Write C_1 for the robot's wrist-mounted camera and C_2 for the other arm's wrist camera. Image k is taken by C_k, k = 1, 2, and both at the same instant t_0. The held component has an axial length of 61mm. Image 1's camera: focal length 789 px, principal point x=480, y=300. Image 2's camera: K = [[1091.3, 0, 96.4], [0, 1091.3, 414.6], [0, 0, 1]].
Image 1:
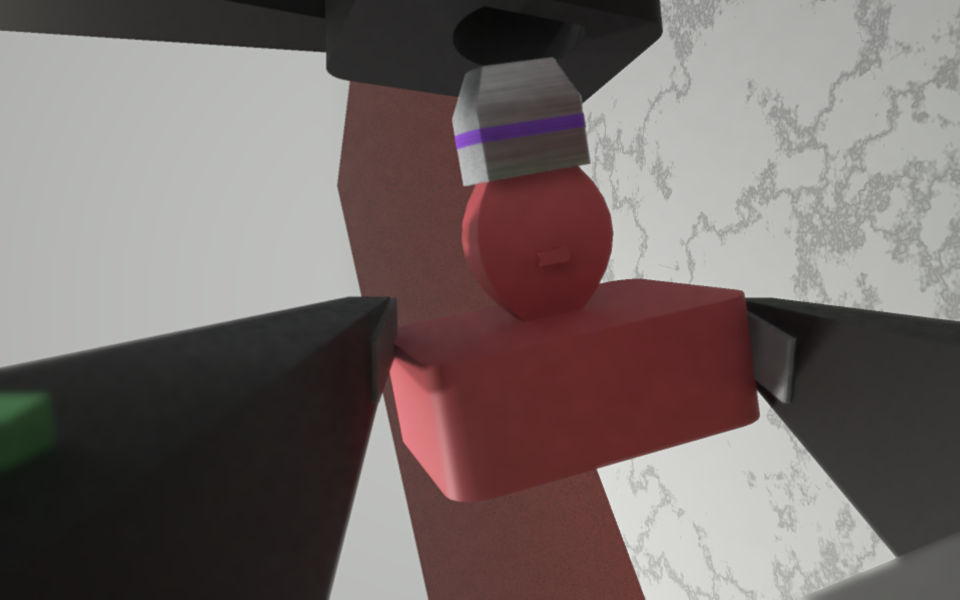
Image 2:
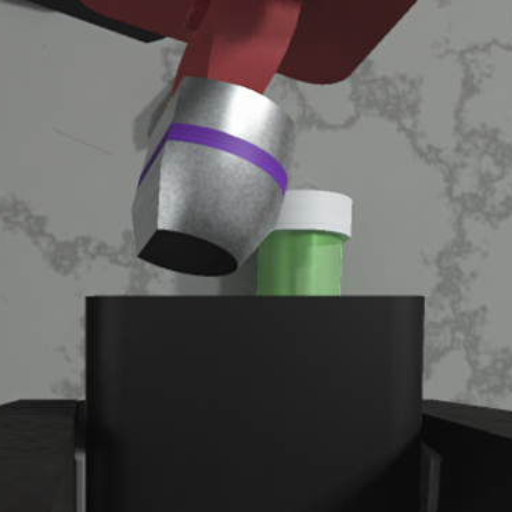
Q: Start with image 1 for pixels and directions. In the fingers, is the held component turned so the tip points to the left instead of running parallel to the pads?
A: Yes

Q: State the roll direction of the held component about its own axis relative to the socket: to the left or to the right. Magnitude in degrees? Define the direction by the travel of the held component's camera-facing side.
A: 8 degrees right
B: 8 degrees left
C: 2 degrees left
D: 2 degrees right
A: B

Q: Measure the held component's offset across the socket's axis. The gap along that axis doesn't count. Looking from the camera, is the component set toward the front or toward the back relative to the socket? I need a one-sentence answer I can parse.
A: It is set toward the front.

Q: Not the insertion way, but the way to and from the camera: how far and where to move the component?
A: 0.8 mm farther from the camera

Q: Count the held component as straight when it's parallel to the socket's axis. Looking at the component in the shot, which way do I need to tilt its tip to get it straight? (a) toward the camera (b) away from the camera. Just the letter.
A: b

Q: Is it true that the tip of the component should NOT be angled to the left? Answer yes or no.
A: yes

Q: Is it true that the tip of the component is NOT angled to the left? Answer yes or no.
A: no
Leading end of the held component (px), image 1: x=509, y=67
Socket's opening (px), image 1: x=519, y=36
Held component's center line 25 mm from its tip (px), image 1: x=534, y=219
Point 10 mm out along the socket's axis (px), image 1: x=522, y=93
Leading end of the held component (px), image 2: x=179, y=253
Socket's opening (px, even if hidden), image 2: x=177, y=301
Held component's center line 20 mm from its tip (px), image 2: x=217, y=104
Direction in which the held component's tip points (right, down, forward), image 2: [-0.25, 0.95, -0.17]
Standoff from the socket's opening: 5.7 mm
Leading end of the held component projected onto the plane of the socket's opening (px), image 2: x=178, y=300
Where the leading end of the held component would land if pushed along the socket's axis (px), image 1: x=507, y=34

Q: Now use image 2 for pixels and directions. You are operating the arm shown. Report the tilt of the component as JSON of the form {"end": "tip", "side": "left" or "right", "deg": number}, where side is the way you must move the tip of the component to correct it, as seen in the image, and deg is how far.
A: {"end": "tip", "side": "right", "deg": 14}

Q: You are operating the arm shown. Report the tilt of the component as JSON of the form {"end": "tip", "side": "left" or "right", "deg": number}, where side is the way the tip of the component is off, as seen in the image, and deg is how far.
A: {"end": "tip", "side": "left", "deg": 14}

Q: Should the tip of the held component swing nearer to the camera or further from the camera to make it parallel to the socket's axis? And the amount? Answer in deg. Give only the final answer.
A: Further, 16 degrees

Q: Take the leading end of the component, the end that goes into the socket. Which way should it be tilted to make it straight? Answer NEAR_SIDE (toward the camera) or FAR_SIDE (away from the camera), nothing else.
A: FAR_SIDE
